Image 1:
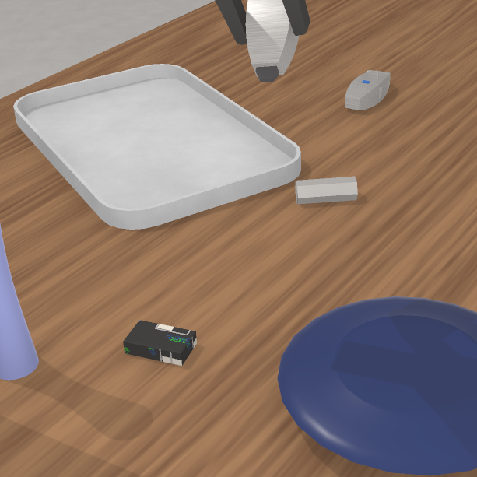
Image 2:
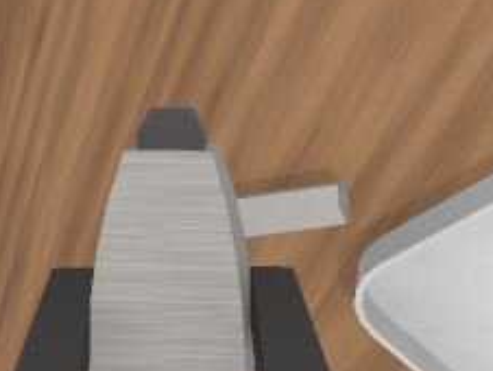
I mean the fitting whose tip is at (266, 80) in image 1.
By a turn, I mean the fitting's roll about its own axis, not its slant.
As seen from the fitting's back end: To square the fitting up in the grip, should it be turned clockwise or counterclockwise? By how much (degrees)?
9° clockwise
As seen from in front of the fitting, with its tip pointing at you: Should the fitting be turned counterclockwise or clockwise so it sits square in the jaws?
counterclockwise
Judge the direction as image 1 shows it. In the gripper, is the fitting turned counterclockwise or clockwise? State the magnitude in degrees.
9° clockwise
